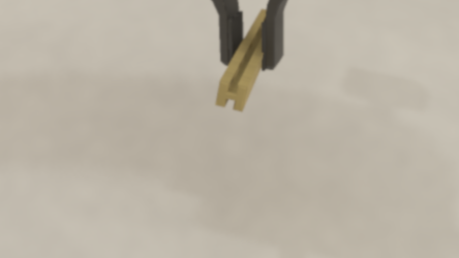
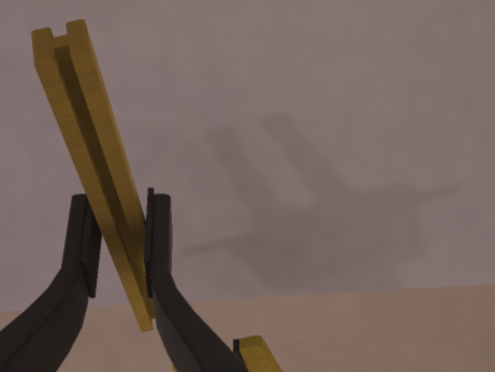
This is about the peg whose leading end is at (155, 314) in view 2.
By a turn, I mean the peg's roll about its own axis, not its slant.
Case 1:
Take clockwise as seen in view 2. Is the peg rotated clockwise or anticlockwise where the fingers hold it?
anticlockwise
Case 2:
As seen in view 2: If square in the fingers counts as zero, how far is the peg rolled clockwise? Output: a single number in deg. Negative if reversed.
-12.3
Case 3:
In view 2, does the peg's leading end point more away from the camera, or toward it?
away
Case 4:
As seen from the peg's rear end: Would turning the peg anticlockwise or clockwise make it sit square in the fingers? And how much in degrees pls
12.3° clockwise
